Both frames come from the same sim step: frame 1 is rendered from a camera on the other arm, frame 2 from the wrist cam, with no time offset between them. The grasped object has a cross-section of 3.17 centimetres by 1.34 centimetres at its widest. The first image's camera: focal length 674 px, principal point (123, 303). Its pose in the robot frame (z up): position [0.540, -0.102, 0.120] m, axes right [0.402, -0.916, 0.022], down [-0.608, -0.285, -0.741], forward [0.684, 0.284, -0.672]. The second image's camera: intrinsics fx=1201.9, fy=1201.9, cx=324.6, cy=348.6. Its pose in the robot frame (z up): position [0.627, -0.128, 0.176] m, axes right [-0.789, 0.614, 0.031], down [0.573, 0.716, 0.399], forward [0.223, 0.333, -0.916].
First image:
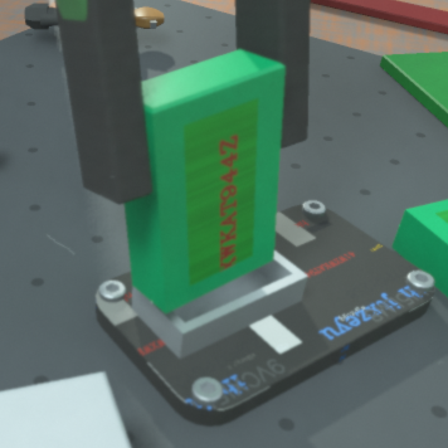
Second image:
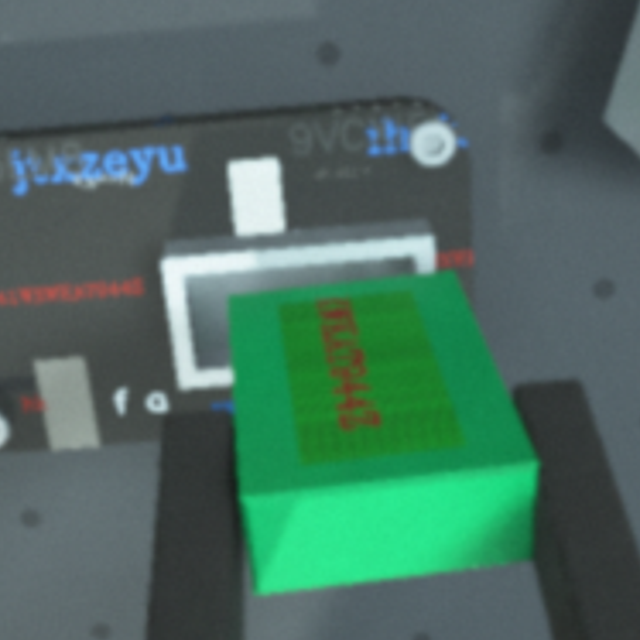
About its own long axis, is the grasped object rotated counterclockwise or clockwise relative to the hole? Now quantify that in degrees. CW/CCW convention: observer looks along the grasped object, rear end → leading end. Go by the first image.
0.0°
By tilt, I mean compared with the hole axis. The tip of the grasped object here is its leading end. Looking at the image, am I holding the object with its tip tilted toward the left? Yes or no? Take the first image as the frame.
No
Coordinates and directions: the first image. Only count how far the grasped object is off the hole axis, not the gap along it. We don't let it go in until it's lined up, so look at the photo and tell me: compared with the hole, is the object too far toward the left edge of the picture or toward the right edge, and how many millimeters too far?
Toward the left edge, 4.3 mm
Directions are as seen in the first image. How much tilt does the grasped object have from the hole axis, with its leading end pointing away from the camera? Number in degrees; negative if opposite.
-2.3
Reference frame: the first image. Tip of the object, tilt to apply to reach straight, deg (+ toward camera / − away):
-2.3°
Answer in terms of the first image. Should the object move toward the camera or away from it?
away
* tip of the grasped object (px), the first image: (203, 275)
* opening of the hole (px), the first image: (221, 279)
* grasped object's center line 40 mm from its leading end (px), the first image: (200, 114)
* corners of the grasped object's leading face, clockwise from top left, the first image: (136, 288), (236, 241), (269, 262), (166, 313)
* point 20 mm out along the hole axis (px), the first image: (232, 211)
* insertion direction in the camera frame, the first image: [-0.02, 0.74, 0.67]
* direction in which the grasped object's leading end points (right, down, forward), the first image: [0.09, 0.78, 0.62]
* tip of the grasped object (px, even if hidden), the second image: (343, 322)
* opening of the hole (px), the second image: (303, 314)
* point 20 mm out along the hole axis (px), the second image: (305, 371)
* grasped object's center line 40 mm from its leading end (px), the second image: (383, 491)
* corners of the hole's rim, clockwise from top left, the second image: (181, 275), (416, 254), (421, 351), (194, 371)
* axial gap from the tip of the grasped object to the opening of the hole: 3.6 mm
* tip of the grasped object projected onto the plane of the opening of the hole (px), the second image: (342, 313)
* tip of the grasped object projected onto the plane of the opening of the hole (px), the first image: (202, 286)
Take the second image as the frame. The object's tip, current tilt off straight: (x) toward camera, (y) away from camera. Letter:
x
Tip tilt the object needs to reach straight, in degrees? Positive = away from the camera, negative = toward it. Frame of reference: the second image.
+6.5°
